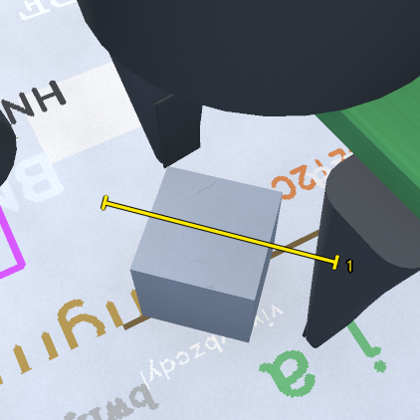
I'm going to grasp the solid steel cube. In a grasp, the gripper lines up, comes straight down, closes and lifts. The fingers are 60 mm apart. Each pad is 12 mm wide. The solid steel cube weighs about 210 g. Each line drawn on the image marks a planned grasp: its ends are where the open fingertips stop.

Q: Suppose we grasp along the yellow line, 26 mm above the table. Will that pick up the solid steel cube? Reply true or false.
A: true
